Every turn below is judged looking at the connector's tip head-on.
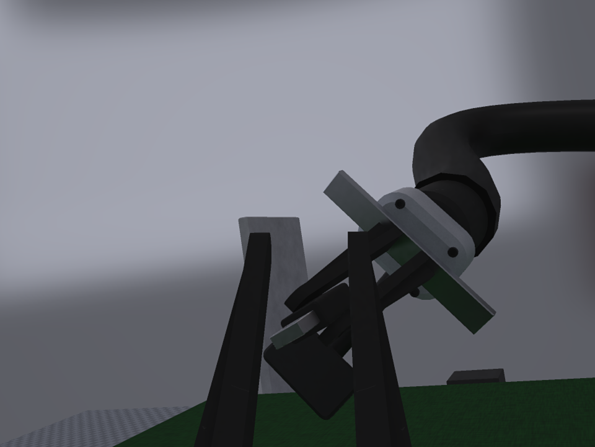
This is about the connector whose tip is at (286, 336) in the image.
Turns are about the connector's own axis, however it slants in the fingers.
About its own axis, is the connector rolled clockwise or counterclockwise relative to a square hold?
clockwise
